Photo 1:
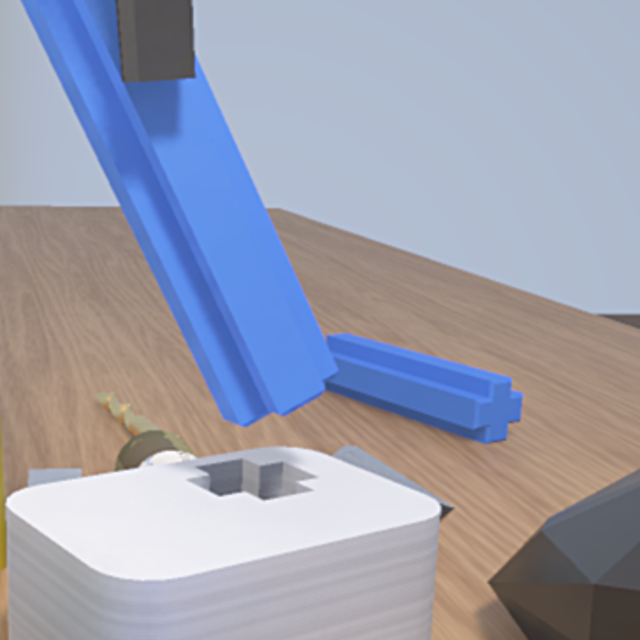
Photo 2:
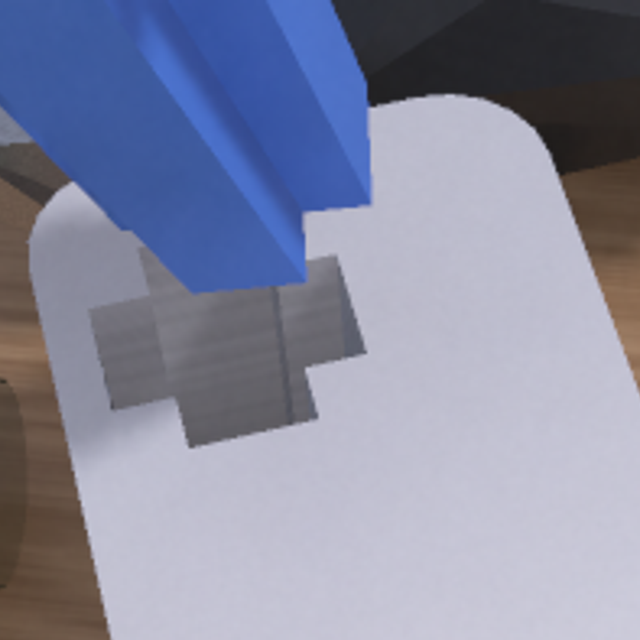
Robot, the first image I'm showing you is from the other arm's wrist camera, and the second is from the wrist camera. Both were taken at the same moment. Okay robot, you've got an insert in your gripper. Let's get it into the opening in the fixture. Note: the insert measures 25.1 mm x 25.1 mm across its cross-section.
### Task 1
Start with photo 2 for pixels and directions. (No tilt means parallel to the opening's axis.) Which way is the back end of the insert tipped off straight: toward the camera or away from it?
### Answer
The back end is tipped toward the camera.
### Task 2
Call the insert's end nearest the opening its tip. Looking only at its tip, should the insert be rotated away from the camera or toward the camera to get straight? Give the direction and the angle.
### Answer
Toward the camera, 24°
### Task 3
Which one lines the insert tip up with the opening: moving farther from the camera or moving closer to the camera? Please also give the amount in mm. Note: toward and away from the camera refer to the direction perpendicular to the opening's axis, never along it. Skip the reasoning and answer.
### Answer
Closer, 4 mm
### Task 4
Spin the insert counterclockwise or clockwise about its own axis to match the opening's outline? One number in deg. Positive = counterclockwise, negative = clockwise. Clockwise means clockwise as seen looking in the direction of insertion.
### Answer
14
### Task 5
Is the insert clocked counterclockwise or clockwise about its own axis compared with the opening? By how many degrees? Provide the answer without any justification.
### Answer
Clockwise, 14°
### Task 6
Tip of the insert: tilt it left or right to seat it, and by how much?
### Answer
Left by 11°
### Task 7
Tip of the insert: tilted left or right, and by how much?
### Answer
Right by 11°
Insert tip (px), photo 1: (282, 400)
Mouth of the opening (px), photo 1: (252, 478)
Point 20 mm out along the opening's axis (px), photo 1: (255, 392)
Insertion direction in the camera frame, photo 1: [-0.03, 0.97, 0.23]
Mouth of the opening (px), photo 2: (226, 331)
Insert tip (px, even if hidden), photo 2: (245, 162)
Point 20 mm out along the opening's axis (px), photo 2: (203, 193)
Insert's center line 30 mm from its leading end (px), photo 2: (162, 40)
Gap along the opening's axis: 19 mm
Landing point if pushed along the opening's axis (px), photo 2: (263, 293)
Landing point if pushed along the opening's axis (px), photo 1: (279, 481)
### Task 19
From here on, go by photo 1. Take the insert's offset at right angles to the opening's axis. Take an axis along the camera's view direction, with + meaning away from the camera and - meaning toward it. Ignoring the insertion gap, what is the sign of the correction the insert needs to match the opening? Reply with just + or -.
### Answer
+
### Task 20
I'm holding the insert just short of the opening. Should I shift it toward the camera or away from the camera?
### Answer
I should shift it away from the camera.
